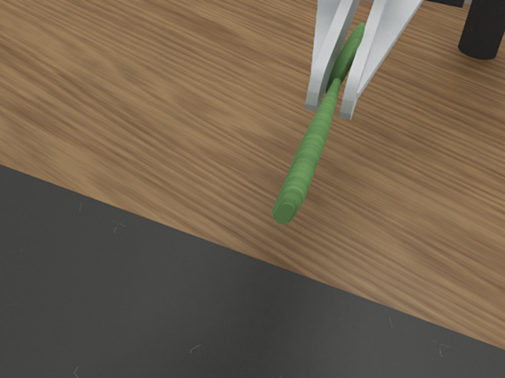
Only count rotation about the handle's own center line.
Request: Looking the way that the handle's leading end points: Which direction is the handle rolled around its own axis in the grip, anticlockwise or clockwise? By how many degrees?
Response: 16° anticlockwise
